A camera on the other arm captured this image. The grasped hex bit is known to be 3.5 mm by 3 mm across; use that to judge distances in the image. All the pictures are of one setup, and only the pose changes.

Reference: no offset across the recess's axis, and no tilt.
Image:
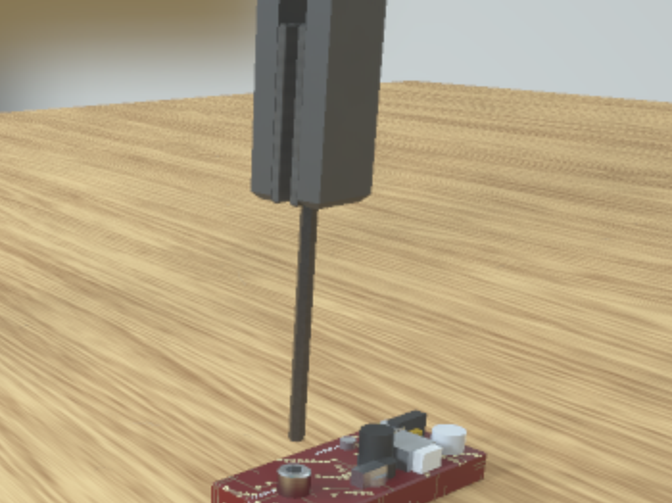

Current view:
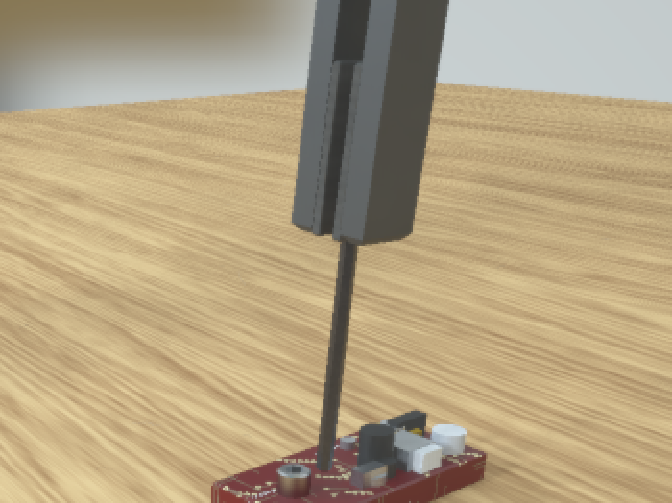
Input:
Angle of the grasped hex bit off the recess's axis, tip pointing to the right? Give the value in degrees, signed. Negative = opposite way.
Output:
-2
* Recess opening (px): (294, 469)

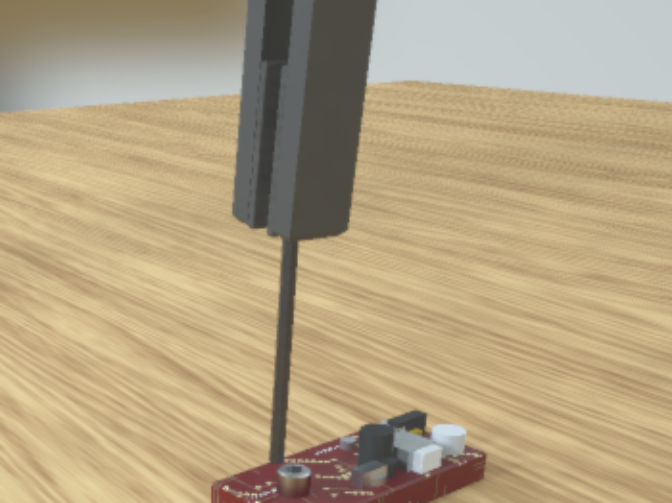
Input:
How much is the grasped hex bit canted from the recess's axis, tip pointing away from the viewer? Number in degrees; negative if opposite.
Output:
-2
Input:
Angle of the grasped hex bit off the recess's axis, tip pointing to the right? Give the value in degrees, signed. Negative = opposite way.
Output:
-1
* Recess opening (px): (294, 469)

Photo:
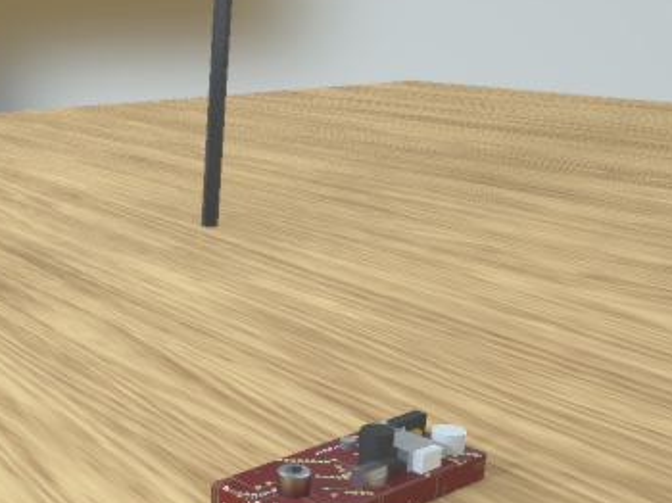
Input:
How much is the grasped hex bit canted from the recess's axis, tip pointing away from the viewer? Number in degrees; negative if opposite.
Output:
-6
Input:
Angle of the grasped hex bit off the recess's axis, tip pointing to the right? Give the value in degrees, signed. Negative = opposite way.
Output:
-2
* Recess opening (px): (294, 469)

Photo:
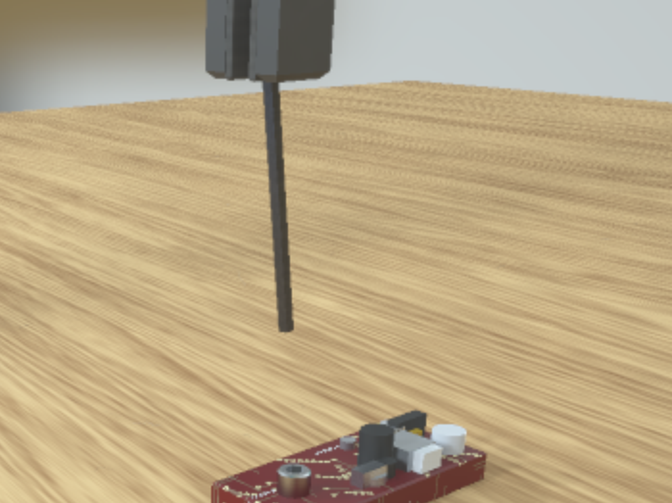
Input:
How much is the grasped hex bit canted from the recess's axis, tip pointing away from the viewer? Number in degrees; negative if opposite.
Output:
-1
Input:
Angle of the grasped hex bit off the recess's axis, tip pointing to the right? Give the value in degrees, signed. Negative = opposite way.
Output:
6
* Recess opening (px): (294, 469)

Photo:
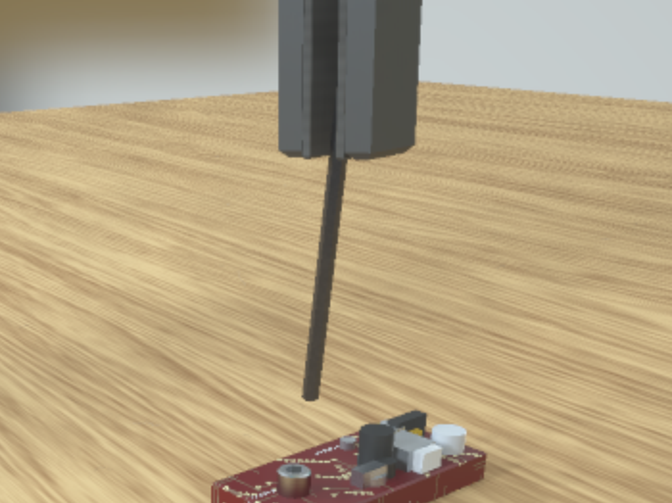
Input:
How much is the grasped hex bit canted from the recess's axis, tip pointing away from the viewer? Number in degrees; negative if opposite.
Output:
3
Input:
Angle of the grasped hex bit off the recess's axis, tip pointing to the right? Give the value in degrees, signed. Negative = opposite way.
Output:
-3
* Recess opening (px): (294, 469)

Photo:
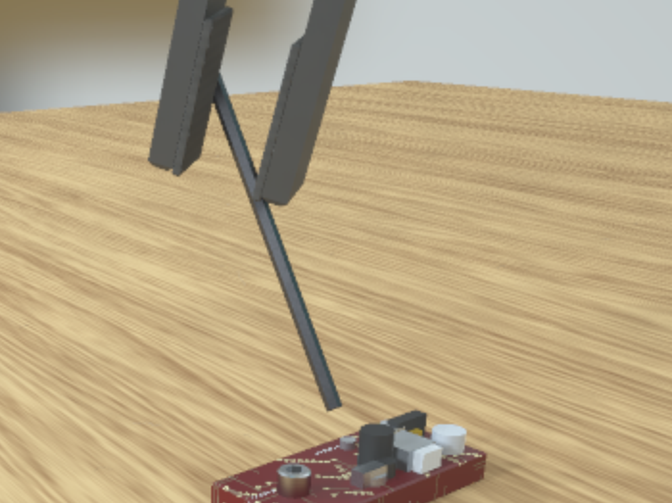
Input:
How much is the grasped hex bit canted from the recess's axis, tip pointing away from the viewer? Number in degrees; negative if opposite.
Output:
-21
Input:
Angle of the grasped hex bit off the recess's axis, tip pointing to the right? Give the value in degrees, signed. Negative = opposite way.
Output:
23
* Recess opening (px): (294, 469)

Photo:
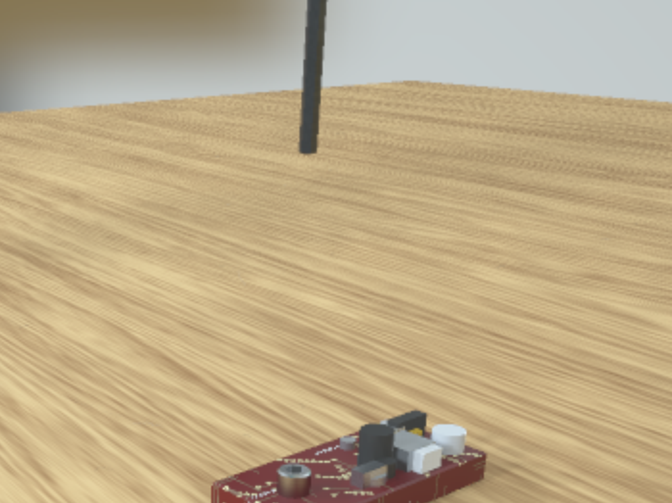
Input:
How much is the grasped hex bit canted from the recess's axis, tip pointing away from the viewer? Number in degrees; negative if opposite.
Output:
-1
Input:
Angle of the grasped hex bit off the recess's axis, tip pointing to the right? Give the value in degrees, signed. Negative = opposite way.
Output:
0
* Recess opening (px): (294, 469)
